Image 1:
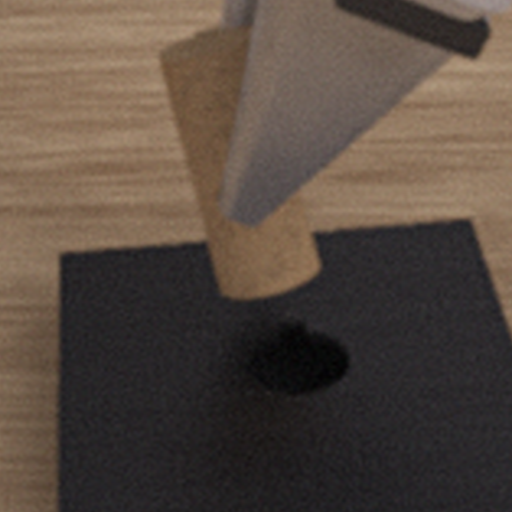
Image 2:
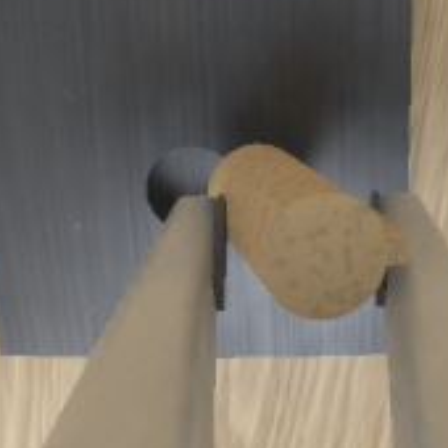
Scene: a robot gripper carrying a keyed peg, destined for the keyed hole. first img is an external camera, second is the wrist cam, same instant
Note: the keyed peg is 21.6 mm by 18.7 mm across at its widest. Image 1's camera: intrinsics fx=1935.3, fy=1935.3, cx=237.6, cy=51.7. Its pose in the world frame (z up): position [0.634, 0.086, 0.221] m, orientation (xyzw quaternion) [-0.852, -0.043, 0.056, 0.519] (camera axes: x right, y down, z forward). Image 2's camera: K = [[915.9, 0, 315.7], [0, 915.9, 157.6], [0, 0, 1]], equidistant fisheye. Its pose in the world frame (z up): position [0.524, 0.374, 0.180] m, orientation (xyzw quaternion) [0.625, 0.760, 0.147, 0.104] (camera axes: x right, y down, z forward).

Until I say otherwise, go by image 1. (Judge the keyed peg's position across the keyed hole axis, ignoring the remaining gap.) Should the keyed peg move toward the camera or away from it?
toward

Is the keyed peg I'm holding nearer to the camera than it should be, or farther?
It's farther than it should be.
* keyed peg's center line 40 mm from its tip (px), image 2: (315, 248)
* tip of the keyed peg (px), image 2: (257, 193)
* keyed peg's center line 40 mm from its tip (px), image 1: (215, 71)
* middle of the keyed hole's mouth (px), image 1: (298, 361)
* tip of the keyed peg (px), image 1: (270, 276)

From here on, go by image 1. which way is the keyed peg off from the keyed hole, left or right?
left
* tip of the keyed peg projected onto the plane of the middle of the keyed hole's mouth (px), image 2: (259, 174)
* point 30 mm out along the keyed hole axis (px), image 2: (175, 260)
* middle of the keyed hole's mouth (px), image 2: (192, 191)
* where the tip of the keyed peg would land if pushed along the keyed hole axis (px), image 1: (272, 320)

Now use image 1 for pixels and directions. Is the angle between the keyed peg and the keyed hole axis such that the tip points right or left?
right

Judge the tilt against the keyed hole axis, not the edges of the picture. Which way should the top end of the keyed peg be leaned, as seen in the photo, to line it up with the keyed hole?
Right

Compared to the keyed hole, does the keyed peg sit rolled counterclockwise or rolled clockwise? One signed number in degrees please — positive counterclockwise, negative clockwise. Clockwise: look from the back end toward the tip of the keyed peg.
0
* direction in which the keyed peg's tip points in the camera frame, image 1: [0.25, 0.94, 0.22]
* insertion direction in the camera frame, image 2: [-0.03, -0.35, 0.94]

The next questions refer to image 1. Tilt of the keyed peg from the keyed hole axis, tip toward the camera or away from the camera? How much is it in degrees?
toward, 14 degrees

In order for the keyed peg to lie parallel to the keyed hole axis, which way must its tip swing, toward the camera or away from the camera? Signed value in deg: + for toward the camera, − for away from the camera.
-14

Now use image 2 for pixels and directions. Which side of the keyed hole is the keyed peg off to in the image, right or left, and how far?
Right, 12.3 mm

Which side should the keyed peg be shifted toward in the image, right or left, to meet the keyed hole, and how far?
Left, 12.3 mm
